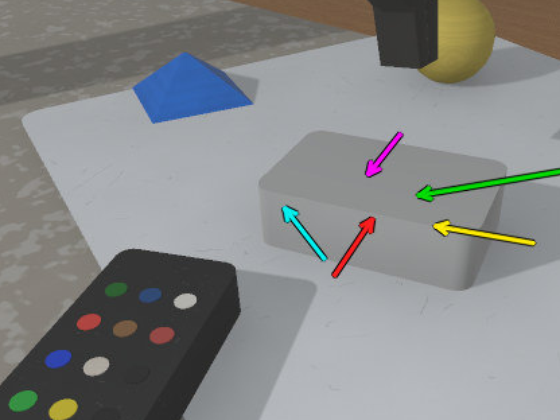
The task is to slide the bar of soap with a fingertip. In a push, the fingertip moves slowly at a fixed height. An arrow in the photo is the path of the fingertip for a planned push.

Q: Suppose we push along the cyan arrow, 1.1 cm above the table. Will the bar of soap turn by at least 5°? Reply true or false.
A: true
